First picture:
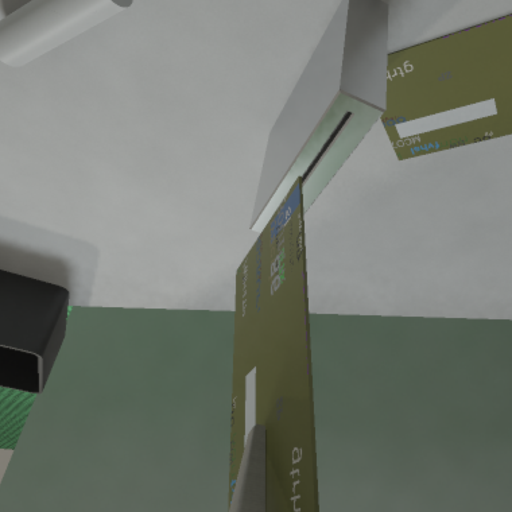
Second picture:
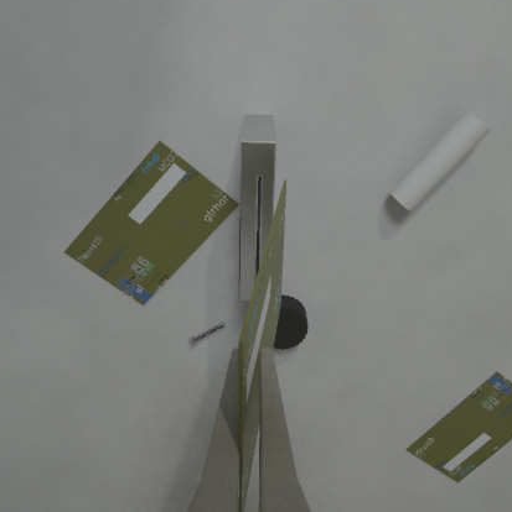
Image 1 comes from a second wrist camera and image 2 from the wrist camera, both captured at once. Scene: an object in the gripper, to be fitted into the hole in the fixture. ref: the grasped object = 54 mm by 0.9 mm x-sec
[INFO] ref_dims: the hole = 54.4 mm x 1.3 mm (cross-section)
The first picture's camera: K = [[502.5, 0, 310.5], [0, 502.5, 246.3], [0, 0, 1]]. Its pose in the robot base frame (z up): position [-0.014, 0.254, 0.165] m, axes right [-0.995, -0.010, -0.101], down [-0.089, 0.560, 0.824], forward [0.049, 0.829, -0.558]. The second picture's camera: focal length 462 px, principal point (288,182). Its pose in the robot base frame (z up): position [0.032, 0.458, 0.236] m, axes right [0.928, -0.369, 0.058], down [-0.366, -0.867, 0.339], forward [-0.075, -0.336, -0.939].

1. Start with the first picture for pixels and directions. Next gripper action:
Swing the object's rear end 8.8° left, pivoting on its tip. Move the object 11 mm right and 5 mm closer to the camera. Then guide it straight in.
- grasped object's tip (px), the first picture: (264,229)
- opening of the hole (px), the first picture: (310,170)
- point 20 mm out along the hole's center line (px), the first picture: (303,219)
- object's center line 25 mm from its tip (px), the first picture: (264,303)
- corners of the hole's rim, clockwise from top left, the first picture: (346,115), (350,117), (281,213), (278,212)
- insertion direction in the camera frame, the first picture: [0.10, -0.82, 0.56]
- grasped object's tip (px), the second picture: (282,244)
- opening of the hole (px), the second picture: (258,236)
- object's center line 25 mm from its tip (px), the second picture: (274,281)
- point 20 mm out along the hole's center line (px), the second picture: (258,258)
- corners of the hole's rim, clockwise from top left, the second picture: (258,179), (261,179), (258,288), (255,288)
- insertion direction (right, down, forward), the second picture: [-0.06, -0.34, 0.94]
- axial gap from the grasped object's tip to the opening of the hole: 23 mm
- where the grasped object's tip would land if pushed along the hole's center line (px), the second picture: (280,220)
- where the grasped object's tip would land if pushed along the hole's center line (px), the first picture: (275,174)

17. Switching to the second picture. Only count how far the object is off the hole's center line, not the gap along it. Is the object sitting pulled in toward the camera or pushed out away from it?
Pulled in toward the camera, 7 mm.

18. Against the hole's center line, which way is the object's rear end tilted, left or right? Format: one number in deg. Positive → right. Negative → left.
-8.7

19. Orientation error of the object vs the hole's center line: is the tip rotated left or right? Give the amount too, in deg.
8.7° right
